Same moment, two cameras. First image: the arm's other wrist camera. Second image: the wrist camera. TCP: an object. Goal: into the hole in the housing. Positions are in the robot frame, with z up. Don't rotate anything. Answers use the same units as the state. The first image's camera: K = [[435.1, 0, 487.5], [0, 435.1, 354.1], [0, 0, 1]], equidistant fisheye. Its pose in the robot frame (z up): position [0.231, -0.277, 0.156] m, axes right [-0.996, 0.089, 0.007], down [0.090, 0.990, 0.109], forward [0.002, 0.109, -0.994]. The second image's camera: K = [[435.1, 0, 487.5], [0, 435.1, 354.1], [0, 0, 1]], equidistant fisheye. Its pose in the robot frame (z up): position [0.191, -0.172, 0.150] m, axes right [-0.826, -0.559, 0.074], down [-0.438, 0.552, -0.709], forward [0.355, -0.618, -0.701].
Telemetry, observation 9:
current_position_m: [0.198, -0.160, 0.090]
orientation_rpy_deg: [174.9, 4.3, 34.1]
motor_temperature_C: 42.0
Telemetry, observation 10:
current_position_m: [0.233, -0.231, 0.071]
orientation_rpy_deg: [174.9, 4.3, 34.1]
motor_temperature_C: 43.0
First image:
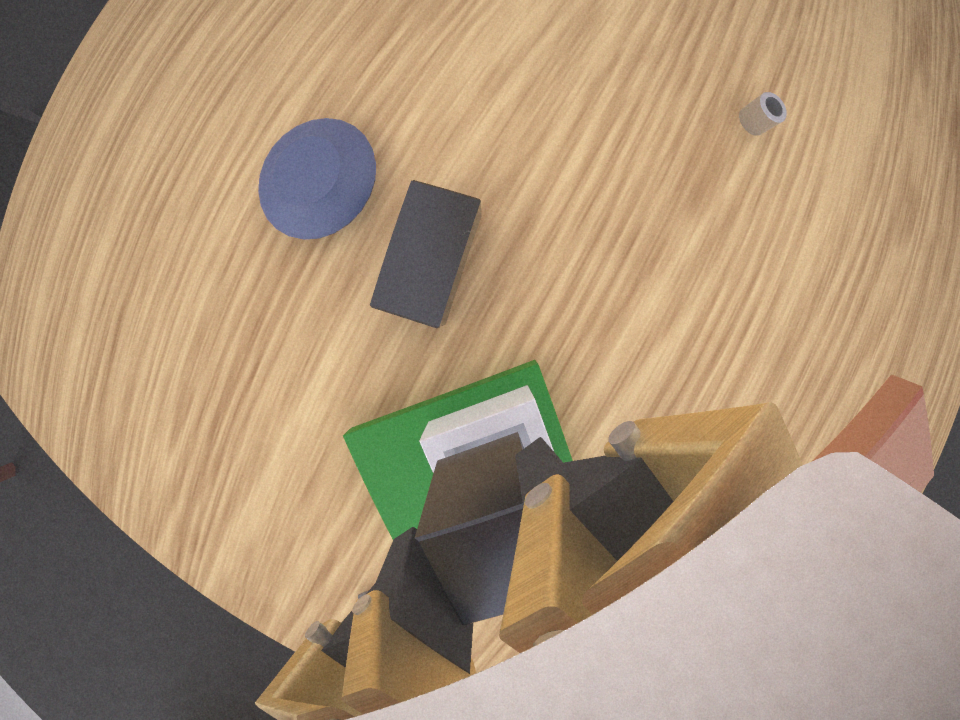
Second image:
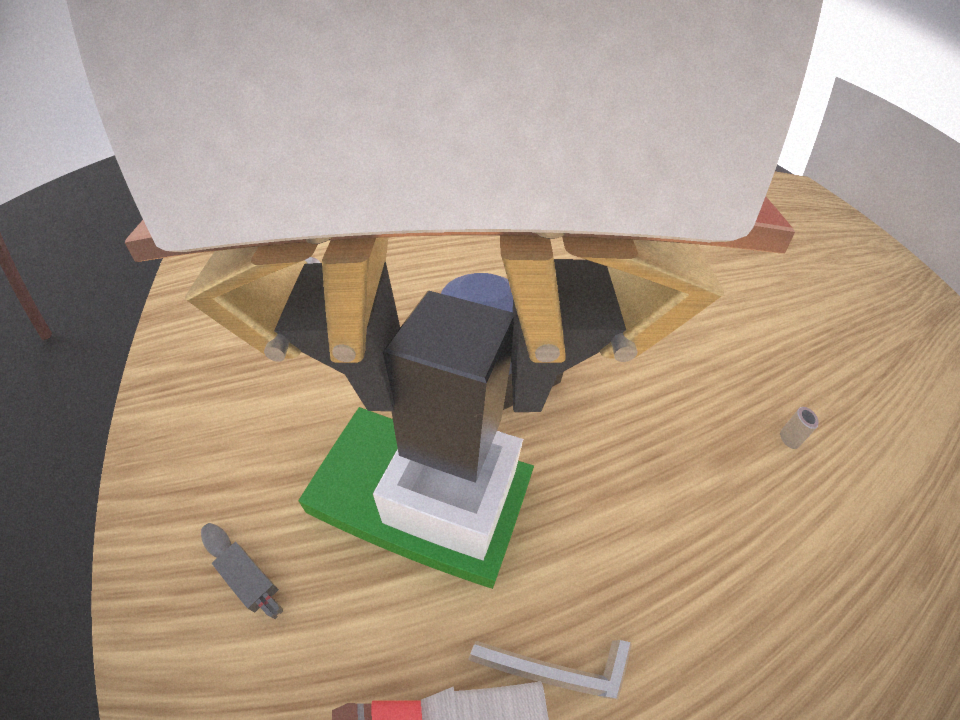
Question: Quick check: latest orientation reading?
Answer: [174.9, 4.3, 34.1]
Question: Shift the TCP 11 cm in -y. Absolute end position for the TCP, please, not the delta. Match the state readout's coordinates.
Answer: [0.233, -0.341, 0.071]
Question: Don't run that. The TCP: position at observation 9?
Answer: [0.198, -0.160, 0.090]
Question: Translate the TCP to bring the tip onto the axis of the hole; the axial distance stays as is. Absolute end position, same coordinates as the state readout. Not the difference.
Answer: [0.231, -0.229, 0.071]
